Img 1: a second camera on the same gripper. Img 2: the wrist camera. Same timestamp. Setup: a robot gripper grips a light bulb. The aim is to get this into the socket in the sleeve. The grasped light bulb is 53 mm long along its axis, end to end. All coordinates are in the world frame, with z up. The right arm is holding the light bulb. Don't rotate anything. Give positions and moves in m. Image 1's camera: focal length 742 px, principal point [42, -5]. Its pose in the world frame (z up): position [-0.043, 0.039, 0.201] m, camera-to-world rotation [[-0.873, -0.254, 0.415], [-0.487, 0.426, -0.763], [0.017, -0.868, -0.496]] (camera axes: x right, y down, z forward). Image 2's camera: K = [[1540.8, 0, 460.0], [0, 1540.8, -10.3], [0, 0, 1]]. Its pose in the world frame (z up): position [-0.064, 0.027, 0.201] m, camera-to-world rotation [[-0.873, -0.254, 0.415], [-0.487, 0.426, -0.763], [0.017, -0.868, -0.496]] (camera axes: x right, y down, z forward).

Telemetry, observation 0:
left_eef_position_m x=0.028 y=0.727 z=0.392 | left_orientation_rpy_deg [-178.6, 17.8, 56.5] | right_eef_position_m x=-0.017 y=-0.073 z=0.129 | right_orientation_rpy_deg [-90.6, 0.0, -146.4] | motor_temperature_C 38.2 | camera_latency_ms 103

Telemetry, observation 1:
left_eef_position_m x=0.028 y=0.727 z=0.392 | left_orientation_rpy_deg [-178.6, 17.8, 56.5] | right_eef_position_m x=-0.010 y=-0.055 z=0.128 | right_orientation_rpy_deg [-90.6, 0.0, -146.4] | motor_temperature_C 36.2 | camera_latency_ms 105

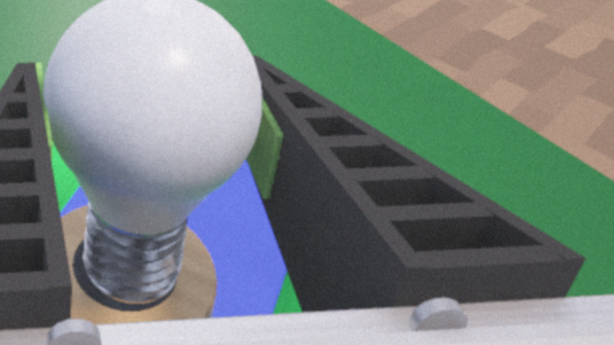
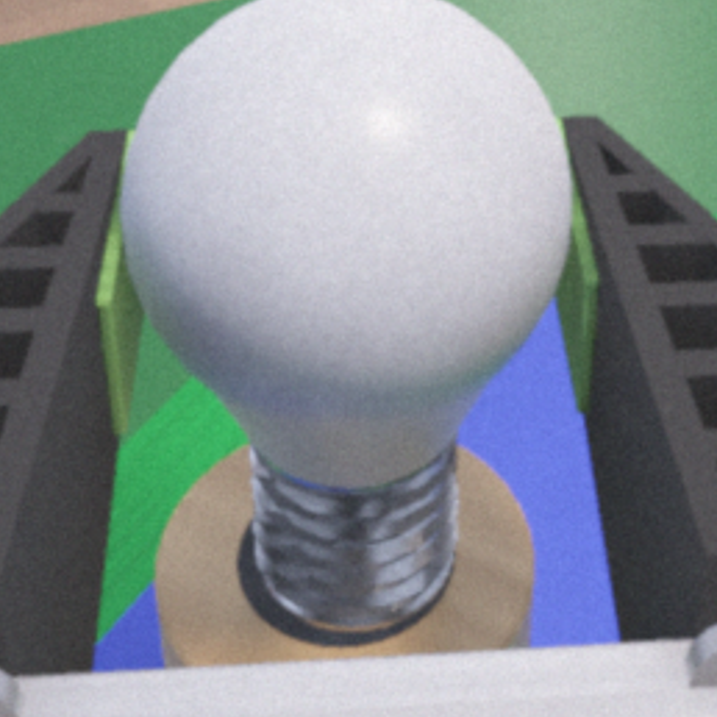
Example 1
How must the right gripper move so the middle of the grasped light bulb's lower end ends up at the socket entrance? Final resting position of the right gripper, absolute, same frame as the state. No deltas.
x=-0.009 y=-0.055 z=0.127
